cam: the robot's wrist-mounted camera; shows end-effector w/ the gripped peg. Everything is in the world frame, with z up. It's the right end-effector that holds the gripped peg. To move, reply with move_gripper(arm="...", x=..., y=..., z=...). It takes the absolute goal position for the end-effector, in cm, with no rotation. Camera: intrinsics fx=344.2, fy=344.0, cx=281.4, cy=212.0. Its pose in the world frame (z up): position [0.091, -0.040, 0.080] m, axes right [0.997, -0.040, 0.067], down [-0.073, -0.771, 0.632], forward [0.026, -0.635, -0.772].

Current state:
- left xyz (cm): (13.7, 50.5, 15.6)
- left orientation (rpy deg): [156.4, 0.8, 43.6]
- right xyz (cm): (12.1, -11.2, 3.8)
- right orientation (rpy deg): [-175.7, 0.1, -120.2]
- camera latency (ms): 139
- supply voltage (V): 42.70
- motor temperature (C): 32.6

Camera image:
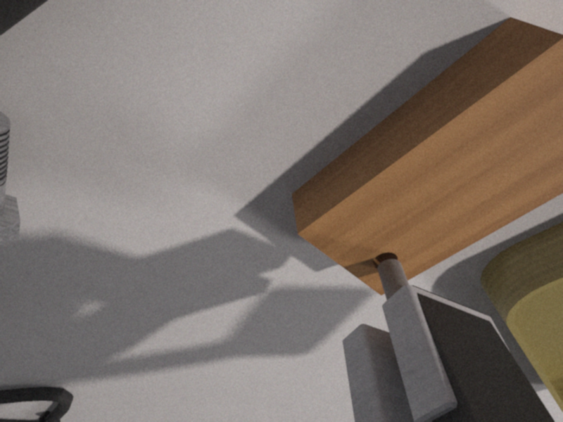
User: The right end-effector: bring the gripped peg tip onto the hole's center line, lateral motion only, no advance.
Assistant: move_gripper(arm="right", x=12.0, y=-11.2, z=3.8)

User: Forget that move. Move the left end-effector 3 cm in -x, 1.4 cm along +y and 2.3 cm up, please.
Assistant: move_gripper(arm="left", x=10.7, y=51.9, z=17.9)
